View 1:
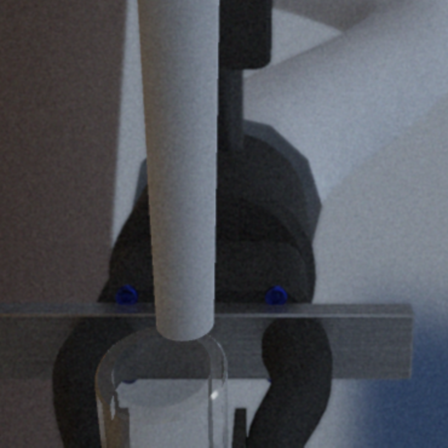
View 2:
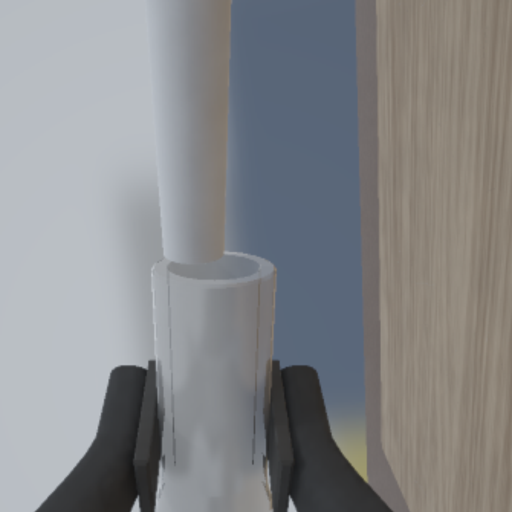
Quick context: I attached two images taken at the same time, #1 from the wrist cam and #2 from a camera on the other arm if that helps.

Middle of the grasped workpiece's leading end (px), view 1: (185, 323)
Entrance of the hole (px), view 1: (162, 368)
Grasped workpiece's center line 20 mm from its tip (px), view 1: (182, 200)
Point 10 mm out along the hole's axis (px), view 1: (158, 312)
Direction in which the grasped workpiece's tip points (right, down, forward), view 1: [-0.02, 0.96, 0.27]
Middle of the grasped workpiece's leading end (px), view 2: (193, 253)
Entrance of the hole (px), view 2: (213, 266)
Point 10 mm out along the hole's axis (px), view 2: (213, 197)
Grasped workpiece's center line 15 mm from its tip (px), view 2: (191, 138)
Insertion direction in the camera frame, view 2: [0.00, 0.90, 0.43]
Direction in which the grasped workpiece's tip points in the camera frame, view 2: [0.00, 0.85, 0.52]
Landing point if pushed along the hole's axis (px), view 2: (194, 276)
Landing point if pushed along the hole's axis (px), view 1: (186, 341)
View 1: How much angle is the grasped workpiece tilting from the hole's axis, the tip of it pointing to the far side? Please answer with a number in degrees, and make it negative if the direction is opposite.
-6
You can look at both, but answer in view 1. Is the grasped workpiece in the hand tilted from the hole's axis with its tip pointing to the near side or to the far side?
Near side
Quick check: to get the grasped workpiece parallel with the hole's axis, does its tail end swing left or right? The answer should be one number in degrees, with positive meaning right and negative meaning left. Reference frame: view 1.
-1
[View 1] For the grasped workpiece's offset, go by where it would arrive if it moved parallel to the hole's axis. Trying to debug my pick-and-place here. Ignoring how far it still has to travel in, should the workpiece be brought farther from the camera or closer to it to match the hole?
Closer
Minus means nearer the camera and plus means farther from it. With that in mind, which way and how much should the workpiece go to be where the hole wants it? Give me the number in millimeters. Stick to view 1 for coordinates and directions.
-5 mm
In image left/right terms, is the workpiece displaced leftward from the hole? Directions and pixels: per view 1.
No
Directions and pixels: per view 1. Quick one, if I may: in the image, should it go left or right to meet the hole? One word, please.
left
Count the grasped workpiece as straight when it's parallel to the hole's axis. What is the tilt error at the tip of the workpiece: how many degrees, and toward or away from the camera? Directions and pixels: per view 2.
6° away from the camera
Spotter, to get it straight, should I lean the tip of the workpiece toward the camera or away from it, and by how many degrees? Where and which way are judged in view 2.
Toward the camera, 6°
